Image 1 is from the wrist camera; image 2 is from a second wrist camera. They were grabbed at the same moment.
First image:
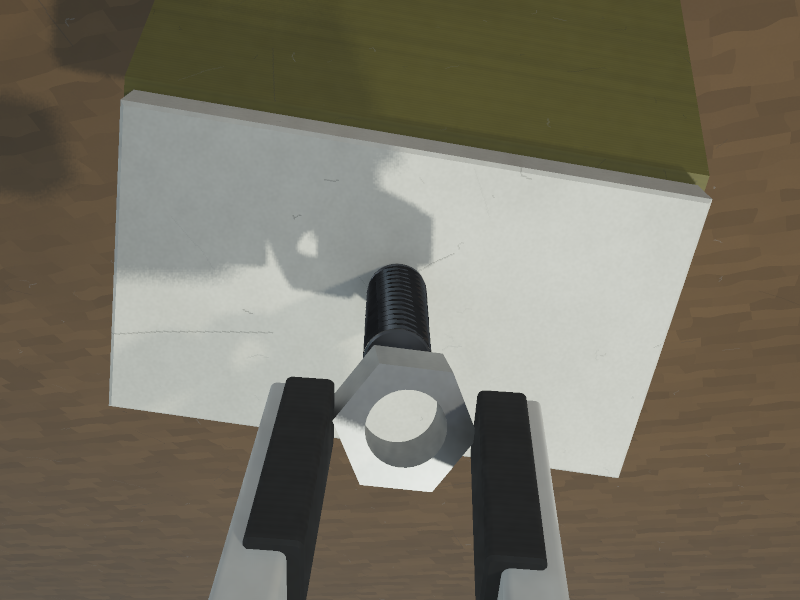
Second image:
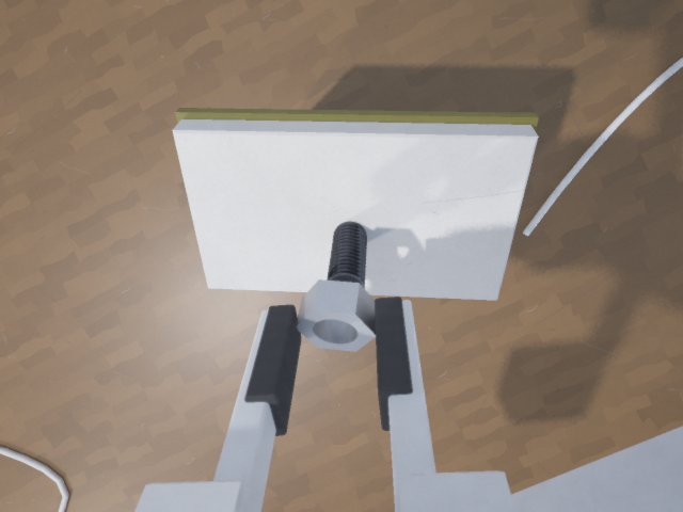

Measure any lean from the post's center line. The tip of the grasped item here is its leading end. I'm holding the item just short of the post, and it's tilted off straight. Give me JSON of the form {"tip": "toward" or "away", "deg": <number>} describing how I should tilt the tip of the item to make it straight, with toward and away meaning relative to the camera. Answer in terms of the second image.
{"tip": "away", "deg": 13}
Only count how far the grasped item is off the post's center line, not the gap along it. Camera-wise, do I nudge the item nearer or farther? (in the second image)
farther
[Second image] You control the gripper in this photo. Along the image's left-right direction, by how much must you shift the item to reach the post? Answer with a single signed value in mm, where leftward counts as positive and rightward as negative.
-1.1 mm
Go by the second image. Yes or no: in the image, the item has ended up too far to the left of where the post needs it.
Yes
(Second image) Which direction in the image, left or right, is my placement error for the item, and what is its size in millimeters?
Left, 1.1 mm
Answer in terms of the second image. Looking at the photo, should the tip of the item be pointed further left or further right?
It should be pointed further left.
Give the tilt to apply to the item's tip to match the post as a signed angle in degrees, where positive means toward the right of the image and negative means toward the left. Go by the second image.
-3°
